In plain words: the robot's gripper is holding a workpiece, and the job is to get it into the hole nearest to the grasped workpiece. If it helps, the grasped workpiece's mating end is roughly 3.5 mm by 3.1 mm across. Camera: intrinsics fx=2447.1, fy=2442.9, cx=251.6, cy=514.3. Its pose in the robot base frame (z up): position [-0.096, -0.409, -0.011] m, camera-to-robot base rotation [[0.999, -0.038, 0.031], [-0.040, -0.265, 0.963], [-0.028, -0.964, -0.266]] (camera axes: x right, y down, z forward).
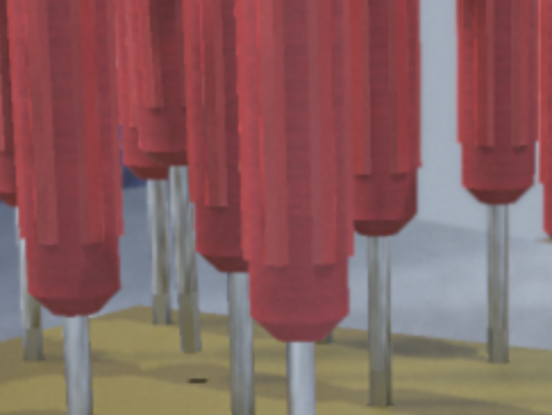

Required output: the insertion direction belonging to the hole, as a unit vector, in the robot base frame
[0.00, 0.00, -1.00]
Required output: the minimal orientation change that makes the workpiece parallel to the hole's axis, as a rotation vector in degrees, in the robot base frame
[-3, 2, 0]
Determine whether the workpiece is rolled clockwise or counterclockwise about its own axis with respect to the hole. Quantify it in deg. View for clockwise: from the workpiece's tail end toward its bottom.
Hard to tell from this view: probably between 9.0° clockwise and 41.0° counterclockwise. I'd look again from closer, or from another side.
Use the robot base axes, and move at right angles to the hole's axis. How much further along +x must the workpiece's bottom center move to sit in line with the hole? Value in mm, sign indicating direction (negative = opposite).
1.0
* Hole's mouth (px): [198, 380]
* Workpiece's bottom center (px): [191, 350]
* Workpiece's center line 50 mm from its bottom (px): [170, 44]
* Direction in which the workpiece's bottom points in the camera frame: [0.06, 0.95, 0.31]
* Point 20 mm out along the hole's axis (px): [194, 260]
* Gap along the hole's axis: 5.0 mm
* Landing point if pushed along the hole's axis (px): [192, 380]
